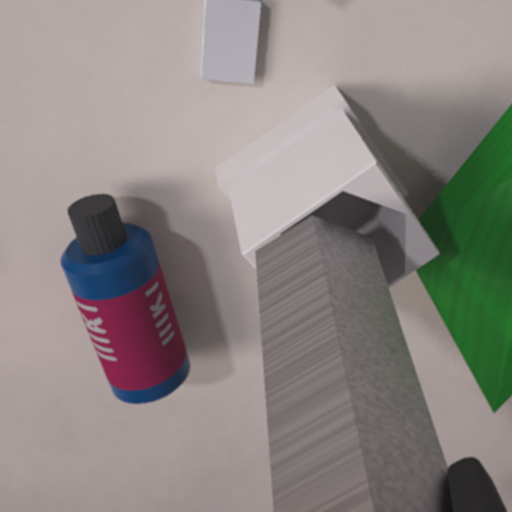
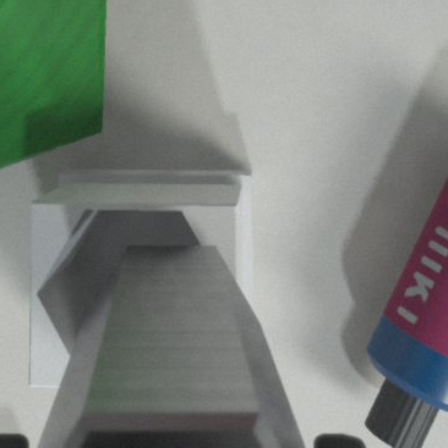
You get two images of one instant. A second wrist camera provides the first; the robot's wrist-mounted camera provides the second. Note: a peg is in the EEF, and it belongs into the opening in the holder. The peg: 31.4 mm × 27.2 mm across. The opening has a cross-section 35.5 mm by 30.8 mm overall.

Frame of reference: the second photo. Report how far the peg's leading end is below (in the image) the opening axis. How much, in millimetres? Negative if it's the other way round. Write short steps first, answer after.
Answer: Tip at (171, 322), opening at (132, 296)
Gap along the axis ≈ 2.9 mm
Pushed straight in, it lands at (172, 318)
Its miss has a component of 21.1 px down in the image
Scale that way ≈ 5.64 px/mm
Offset = 21.1 / 5.64 = 3.7 mm
Answer: 3.7
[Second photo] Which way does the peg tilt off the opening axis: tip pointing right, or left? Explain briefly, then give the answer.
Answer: Tip at (171, 322)
50 mm back along its center line: (171, 420)
If it were straight, that would be at (133, 417)
The difference has a component of 37.3 px right
At about 7.89 px/mm, that's 37.3 / 7.89 = 4.7 mm
Its back end leans asin(4.7 / 50) = 5° that way, so its tip points left
Answer: left
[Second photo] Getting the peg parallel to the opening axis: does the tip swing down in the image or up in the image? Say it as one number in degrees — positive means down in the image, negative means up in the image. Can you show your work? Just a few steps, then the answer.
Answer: Tip at (171, 322)
50 mm back along its center line: (171, 420)
If it were straight, that would be at (133, 417)
The difference has a component of 2.0 px down in the image
At about 8.15 px/mm, that's 2.0 / 8.15 = 0.2 mm
Its back end leans asin(0.2 / 50) = 0° that way
Answer: 0
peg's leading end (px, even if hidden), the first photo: (315, 267)
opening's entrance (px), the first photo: (345, 254)
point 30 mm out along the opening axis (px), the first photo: (379, 331)
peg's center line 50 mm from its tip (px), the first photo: (347, 435)
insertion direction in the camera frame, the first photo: [-0.26, -0.49, 0.83]
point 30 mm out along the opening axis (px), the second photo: (106, 339)
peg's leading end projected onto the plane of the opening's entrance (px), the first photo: (313, 261)
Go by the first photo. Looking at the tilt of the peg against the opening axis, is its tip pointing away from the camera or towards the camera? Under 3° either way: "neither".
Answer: neither
